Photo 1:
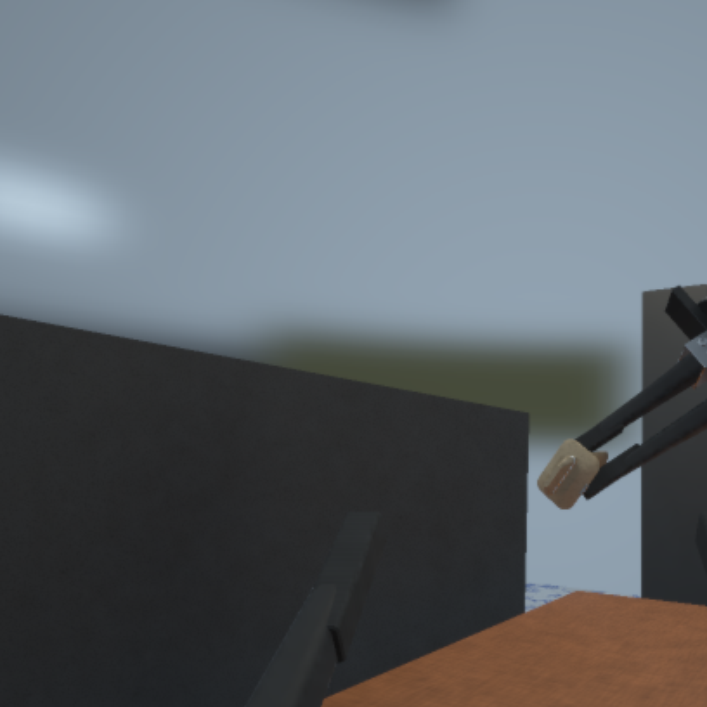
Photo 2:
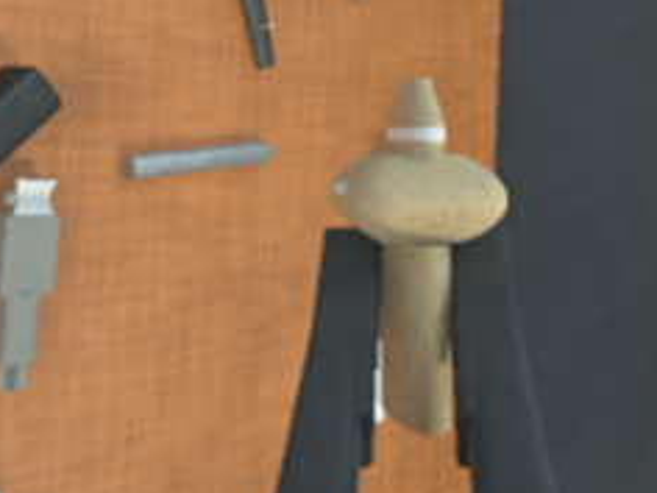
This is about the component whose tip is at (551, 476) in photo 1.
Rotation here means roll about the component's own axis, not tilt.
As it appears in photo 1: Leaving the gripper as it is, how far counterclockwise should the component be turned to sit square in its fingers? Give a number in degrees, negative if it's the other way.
-14
